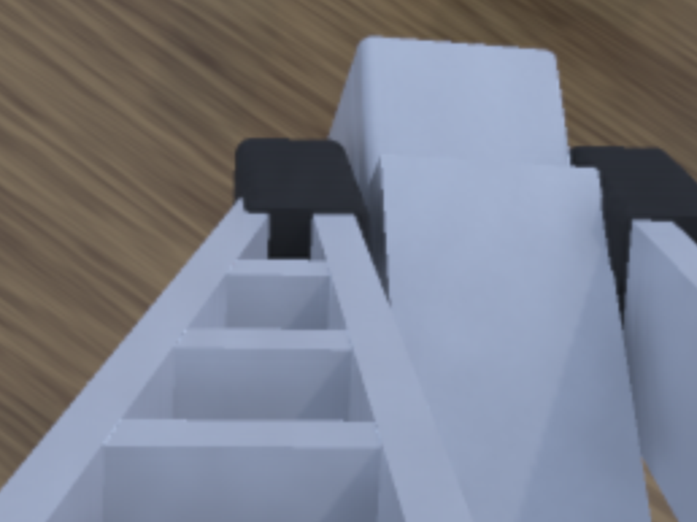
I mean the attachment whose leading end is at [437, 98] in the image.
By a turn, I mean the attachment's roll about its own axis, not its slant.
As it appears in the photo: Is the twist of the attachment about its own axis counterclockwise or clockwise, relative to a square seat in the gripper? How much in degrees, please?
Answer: 4.6° clockwise

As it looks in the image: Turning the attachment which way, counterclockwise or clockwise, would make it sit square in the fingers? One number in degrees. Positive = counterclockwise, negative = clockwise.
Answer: 4.6

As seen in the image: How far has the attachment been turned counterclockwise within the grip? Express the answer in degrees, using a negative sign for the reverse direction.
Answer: -4.6
